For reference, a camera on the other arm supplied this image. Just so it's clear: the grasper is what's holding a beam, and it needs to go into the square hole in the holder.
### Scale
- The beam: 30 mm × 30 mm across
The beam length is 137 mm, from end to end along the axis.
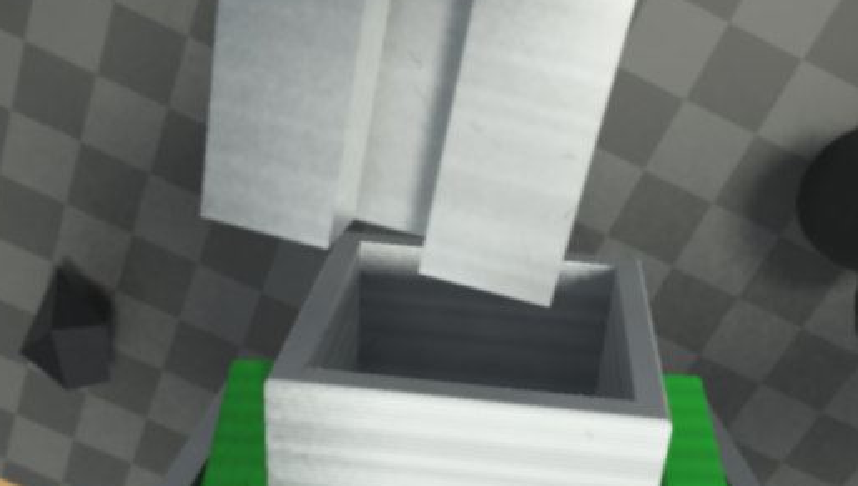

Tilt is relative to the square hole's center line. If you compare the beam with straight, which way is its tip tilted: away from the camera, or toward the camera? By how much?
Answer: Toward the camera, 1.8 degrees
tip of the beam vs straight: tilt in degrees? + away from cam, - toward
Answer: -1.8°
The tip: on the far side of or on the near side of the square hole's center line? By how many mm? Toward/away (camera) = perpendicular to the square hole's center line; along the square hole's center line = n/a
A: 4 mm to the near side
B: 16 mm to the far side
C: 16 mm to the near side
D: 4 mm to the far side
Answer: A
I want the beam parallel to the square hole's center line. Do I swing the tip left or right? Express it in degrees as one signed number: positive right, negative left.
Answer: 7.8
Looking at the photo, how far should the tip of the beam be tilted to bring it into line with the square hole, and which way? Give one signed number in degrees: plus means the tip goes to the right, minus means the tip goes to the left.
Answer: 7.8°
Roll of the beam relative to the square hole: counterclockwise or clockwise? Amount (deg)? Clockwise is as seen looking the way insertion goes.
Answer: clockwise, 5.2 deg
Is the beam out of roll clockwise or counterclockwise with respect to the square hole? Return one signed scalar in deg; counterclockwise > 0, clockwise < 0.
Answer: -5.2
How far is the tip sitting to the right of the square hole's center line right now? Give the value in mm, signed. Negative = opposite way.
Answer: -8
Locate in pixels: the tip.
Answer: x=410, y=207
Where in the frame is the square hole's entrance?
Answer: x=479, y=310
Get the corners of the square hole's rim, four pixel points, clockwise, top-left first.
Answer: x=360, y=241, x=616, y=265, x=635, y=401, x=304, y=367
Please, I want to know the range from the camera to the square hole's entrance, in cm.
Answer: 10.4 cm
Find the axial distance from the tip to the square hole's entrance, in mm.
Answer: 13 mm
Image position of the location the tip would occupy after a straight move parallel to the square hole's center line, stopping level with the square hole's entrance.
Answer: x=405, y=325
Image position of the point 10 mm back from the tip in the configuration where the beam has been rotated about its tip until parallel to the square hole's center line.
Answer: x=415, y=103
